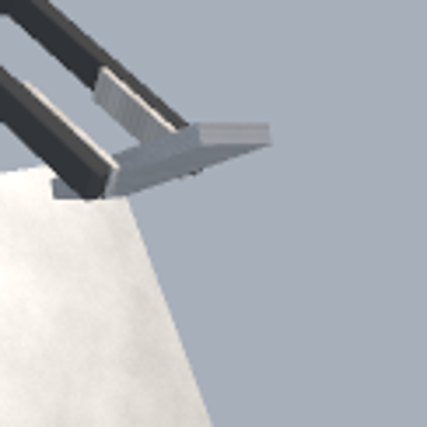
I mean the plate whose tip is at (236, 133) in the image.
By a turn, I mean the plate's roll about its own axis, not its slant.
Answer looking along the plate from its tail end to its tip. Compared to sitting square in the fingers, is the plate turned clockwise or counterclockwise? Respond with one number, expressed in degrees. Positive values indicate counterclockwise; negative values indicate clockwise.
9.1
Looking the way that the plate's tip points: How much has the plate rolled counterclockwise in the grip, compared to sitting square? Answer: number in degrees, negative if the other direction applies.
9.1
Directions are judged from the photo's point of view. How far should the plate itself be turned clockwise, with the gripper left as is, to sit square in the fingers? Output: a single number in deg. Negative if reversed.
-9.1
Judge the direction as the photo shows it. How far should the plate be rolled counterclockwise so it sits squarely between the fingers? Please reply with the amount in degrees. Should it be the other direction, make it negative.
9.1
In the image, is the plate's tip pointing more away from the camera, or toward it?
Toward
